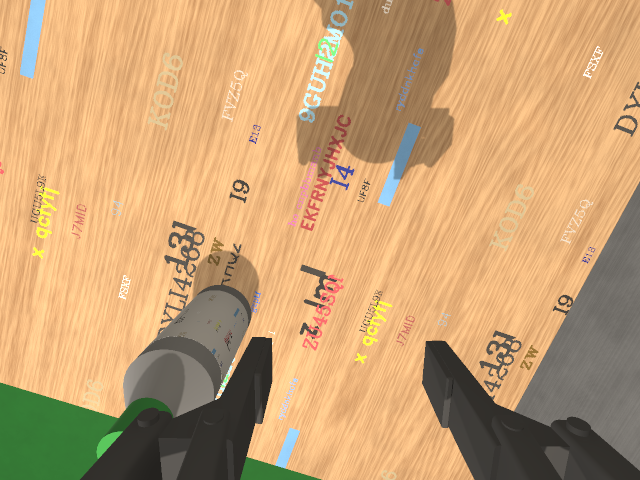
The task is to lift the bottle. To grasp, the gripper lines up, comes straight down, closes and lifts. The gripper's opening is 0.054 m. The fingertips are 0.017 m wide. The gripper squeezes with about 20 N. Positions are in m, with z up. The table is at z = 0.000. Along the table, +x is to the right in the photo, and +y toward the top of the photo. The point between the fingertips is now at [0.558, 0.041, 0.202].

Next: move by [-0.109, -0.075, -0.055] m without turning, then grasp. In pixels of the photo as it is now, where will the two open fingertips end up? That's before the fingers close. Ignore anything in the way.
[96, 426] and [192, 428]

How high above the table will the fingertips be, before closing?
0.148 m

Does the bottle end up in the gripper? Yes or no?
Yes

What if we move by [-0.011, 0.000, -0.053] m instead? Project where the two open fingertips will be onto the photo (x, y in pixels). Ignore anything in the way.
[266, 301] and [373, 303]

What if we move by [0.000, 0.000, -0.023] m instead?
[280, 329] and [408, 331]

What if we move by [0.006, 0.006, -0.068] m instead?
[300, 281] and [399, 283]

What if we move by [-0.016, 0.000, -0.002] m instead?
[228, 355] and [376, 358]

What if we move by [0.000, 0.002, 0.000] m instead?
[272, 353] and [423, 356]

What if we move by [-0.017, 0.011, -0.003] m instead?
[225, 325] and [375, 328]

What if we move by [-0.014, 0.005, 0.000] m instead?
[233, 344] and [385, 347]

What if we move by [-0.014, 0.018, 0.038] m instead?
[191, 376] and [416, 381]
